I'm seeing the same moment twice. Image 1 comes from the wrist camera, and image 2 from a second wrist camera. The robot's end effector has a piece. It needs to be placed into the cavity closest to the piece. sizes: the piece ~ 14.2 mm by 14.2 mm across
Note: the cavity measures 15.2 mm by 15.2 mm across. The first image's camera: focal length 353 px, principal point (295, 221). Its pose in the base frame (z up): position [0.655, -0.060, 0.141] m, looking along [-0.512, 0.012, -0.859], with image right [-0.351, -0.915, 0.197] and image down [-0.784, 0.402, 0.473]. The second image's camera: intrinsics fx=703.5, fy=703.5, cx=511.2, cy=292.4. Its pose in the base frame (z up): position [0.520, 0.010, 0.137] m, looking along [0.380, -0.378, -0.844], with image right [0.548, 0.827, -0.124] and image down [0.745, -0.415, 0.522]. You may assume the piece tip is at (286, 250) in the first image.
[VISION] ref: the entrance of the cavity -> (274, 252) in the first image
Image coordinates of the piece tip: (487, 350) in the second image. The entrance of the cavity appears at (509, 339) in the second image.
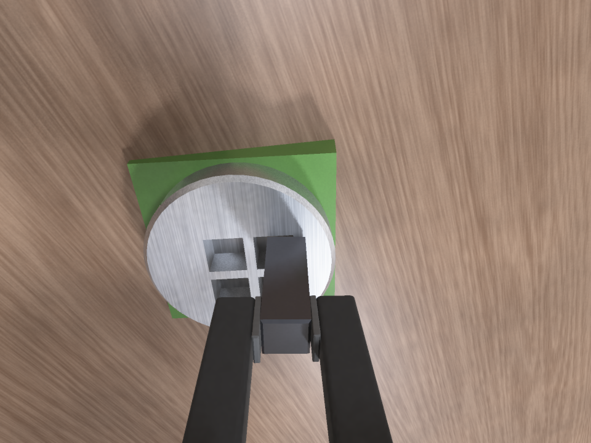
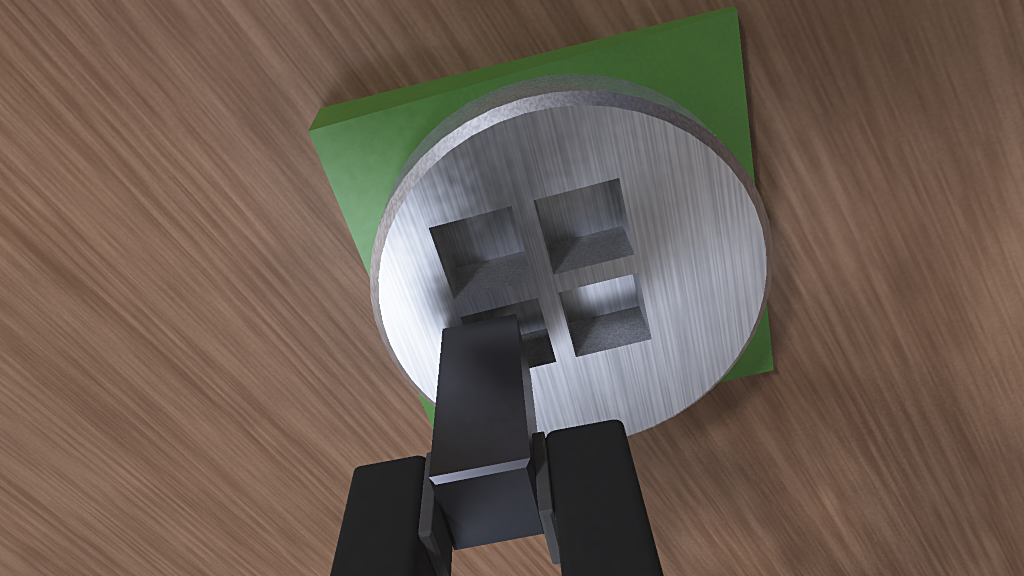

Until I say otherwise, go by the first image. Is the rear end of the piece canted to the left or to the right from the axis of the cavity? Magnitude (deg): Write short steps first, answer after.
Tip at (286, 250)
30 mm back along its center line: (286, 307)
If it were straight, that would be at (287, 304)
The difference has a component of 1.5 px to the left
At about 3.19 px/mm, that's 1.5 / 3.19 = 0.5 mm
Its rear end leans asin(0.5 / 30) = 1° that way, so its tip points to the right
So: 1 degree left
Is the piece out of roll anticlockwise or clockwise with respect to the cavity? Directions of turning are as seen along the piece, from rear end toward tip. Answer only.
Clockwise
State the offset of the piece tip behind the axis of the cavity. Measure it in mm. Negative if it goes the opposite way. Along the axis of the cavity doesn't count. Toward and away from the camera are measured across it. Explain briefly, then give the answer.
The first image: tip at (286, 250), cavity at (274, 252)
The second image: tip at (487, 350), cavity at (509, 339)
Let g be the gap along the axis, d the offset away from the first image's camera, and s the offset to the right in the first image
s ≈ 4.6 mm
In the first image it looks -0.8 mm out along the axis: 0.56 g + 0.83 d - 0.02 s = -0.8
In the second image it looks 1.8 mm out along the axis: 0.55 g - 0.83 d + 0.12 s = 1.8
Solving: g = 0.5 mm, d = -1.2 mm
So: -1.2
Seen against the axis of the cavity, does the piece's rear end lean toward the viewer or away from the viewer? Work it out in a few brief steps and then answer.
Tip at (286, 250)
30 mm back along its center line: (286, 307)
If it were straight, that would be at (287, 304)
The difference has a component of 2.7 px away from the viewer
At about 2.41 px/mm, that's 2.7 / 2.41 = 1.1 mm
Its rear end leans asin(1.1 / 30) = 2° that way, so its tip points toward the viewer
So: Away
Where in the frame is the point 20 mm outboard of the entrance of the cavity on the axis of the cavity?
(273, 285)
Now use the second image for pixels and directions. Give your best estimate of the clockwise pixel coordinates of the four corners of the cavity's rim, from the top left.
(460, 317), (538, 297), (556, 361), (482, 379)
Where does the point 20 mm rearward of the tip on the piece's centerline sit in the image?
(488, 413)
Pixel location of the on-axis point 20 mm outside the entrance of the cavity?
(513, 405)
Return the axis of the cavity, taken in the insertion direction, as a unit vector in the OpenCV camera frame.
[-0.03, -0.49, 0.87]
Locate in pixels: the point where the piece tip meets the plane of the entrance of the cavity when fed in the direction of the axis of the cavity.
(487, 349)
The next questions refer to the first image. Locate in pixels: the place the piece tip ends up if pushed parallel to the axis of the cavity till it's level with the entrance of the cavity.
(286, 250)
